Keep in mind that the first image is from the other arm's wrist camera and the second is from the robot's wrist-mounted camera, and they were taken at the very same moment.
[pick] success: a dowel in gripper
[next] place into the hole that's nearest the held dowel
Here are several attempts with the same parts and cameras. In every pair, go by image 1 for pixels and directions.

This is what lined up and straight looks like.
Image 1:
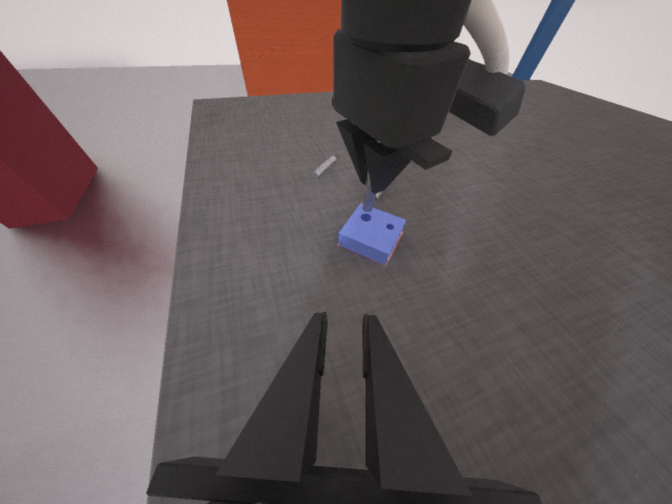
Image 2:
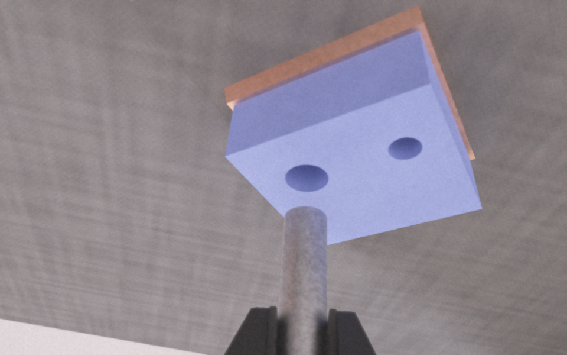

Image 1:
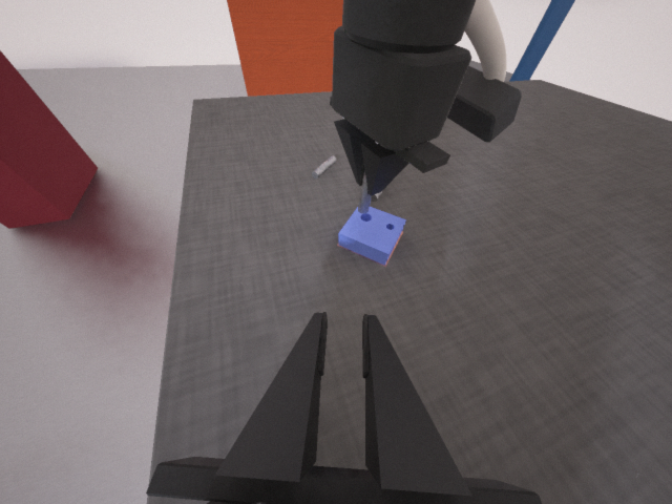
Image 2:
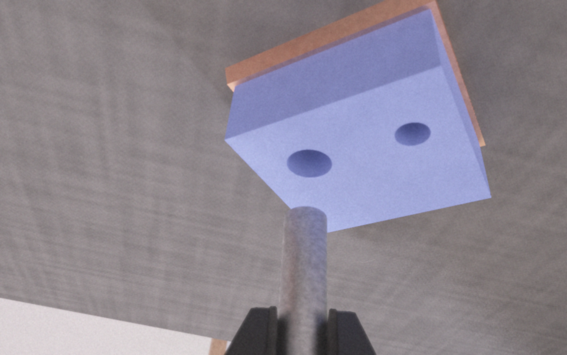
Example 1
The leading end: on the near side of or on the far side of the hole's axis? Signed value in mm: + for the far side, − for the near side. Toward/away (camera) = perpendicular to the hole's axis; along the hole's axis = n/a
-3

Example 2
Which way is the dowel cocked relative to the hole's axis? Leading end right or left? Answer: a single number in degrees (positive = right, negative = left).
-2
